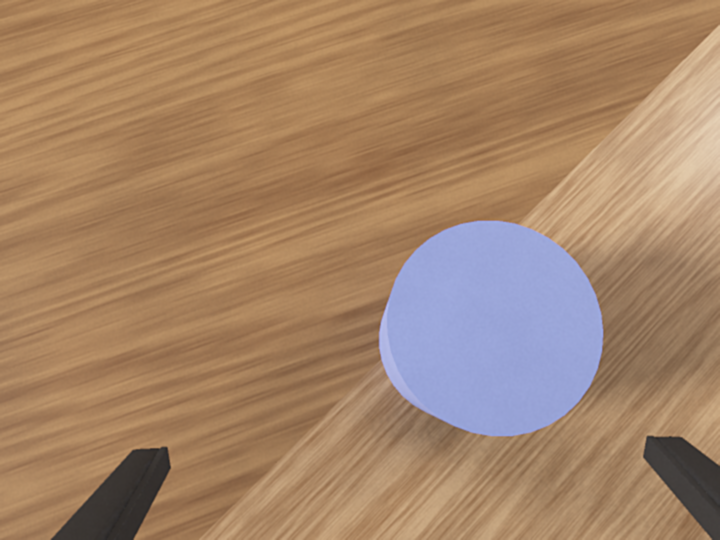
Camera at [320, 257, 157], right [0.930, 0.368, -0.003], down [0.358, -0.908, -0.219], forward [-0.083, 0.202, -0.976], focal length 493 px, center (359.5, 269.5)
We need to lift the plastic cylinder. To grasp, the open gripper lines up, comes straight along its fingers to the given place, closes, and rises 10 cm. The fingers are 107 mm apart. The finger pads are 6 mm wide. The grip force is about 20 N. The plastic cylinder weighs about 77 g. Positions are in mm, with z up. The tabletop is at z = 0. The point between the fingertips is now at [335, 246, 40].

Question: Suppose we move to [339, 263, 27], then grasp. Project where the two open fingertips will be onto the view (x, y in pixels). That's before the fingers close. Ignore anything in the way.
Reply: [231, 391] and [647, 381]

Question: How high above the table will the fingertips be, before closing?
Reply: 27 mm

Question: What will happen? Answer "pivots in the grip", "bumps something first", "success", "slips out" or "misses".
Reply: slips out

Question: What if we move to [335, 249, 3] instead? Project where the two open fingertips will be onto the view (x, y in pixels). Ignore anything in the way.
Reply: [221, 427] and [577, 419]

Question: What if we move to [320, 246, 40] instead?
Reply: [110, 430] and [579, 420]

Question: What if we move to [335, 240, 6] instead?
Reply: [204, 460] and [572, 452]
